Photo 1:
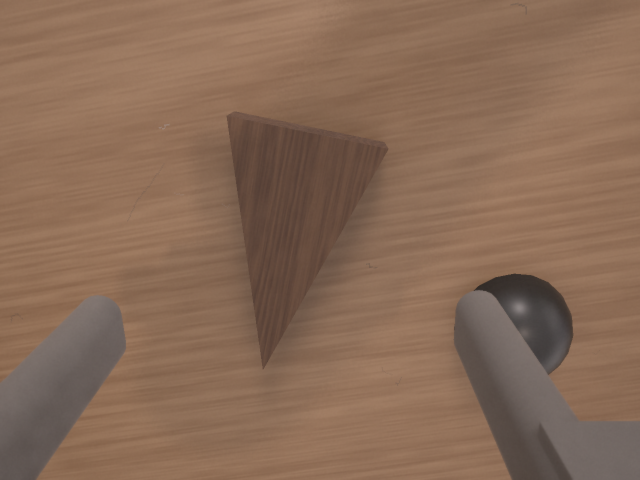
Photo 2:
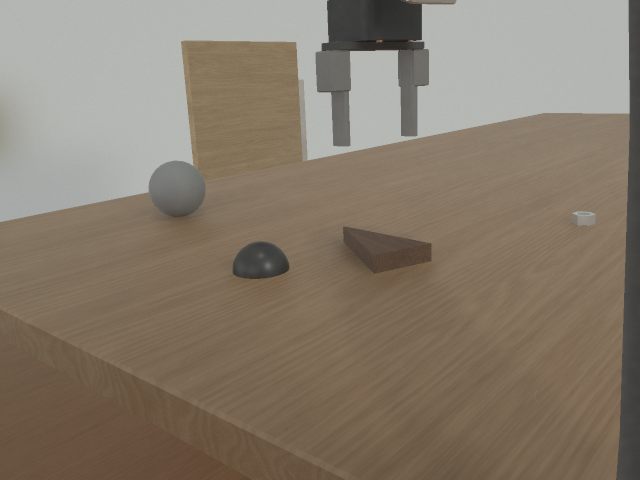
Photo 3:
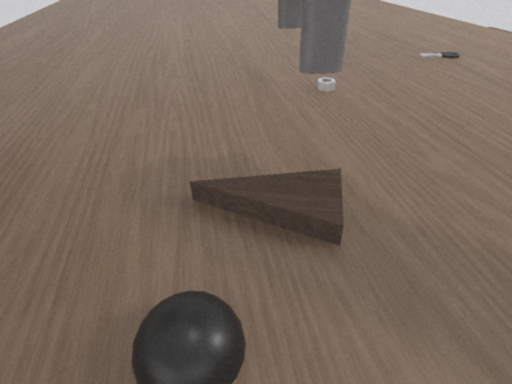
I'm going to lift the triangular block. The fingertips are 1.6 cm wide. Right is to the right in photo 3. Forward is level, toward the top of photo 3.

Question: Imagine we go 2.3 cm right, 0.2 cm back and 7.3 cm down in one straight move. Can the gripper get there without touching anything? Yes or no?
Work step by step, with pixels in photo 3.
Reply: Path of the gripper's tip: (303, 43) to (336, 176)
Height above the table: 10.3 cm to 3.0 cm
Nothing is in the way.
Answer: Yes
